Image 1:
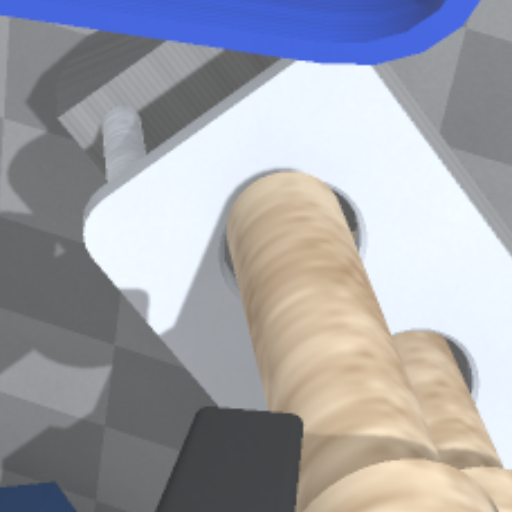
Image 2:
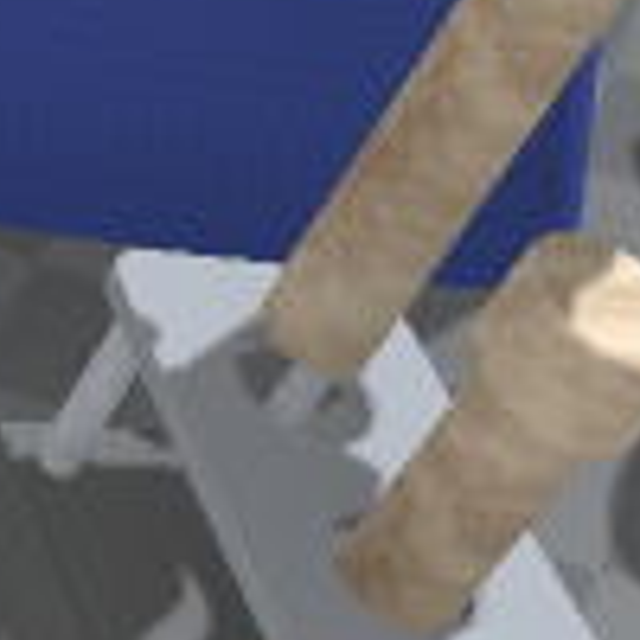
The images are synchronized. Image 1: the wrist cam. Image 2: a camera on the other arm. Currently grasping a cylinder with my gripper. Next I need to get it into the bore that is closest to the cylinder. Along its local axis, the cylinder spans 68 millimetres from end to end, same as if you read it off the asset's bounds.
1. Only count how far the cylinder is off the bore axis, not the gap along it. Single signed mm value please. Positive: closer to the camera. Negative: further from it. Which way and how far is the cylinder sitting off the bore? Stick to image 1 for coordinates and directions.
4.9

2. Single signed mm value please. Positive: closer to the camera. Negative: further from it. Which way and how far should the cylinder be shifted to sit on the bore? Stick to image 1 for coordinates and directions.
-4.9
